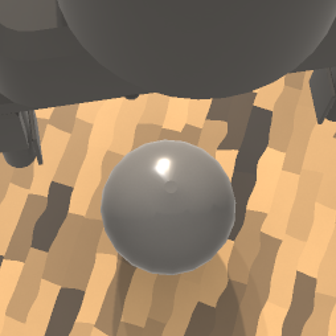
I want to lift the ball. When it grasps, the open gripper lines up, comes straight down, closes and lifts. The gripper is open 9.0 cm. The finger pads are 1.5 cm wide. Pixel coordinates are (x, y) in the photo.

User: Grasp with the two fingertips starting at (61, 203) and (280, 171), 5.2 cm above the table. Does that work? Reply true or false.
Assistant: false
